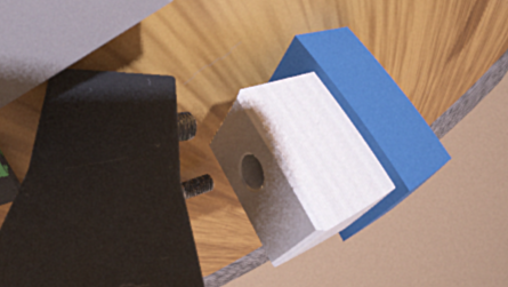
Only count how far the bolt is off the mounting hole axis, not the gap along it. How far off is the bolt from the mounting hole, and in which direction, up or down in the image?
13 mm up
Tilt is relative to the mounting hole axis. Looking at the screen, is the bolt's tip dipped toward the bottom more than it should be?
Yes
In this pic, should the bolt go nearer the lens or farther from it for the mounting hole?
Nearer
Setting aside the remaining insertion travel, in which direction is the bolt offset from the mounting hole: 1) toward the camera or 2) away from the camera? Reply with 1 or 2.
2
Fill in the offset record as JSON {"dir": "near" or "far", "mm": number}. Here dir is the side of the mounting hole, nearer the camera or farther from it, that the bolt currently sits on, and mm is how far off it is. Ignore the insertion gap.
{"dir": "far", "mm": 5}
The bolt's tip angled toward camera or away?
away
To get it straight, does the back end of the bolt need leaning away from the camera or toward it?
Away from the camera
